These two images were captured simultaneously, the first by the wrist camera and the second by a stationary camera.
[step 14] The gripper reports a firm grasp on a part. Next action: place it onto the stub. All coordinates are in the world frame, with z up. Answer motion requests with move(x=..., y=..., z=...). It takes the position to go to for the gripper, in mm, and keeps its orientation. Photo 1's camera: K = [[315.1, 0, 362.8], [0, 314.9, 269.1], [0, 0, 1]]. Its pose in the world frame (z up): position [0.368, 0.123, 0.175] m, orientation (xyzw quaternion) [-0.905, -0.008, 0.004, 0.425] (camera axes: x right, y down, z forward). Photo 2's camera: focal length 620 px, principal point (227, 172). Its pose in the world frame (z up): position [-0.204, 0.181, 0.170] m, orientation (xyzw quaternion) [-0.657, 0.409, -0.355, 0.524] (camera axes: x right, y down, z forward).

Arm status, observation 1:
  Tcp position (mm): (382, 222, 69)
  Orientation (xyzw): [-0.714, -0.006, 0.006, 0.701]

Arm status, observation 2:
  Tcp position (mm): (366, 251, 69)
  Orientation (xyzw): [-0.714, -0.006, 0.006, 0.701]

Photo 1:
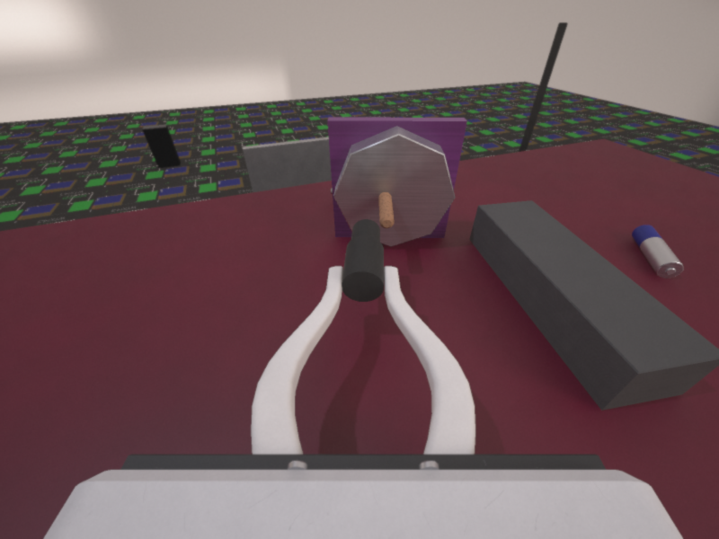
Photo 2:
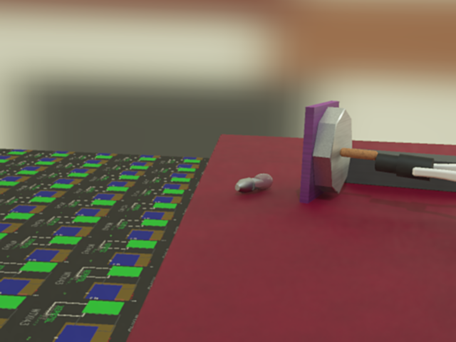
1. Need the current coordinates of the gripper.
(366, 251, 69)

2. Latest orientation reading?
[-0.714, -0.006, 0.006, 0.701]

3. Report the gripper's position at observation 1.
(382, 222, 69)
